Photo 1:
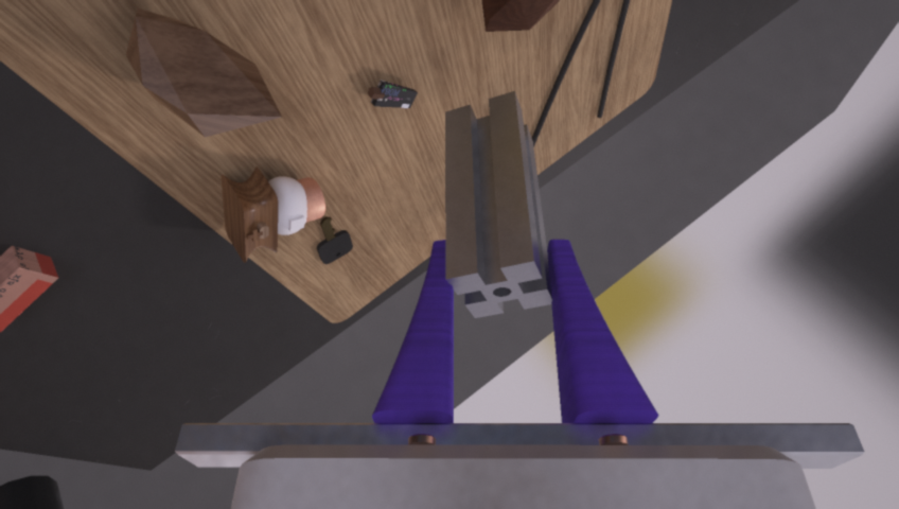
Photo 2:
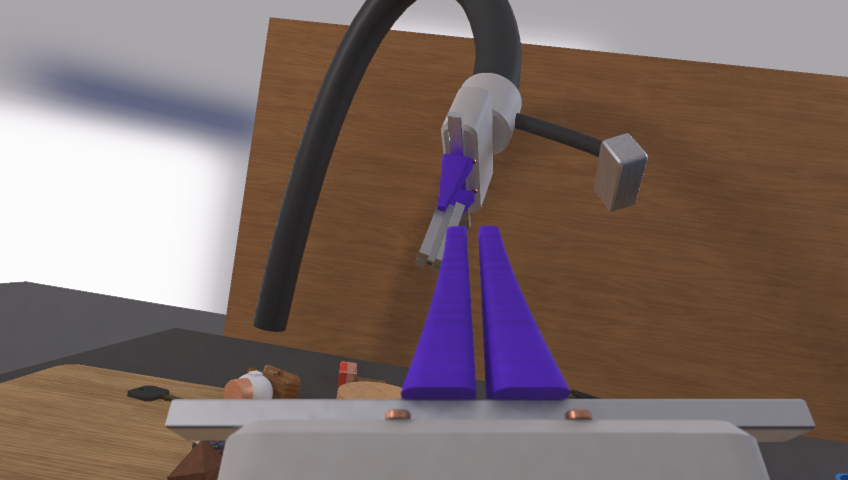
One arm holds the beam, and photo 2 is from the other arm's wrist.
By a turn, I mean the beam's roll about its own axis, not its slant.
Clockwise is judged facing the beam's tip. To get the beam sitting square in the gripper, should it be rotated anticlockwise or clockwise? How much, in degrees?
20° anticlockwise
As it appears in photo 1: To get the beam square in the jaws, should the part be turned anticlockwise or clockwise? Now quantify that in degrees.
20° clockwise
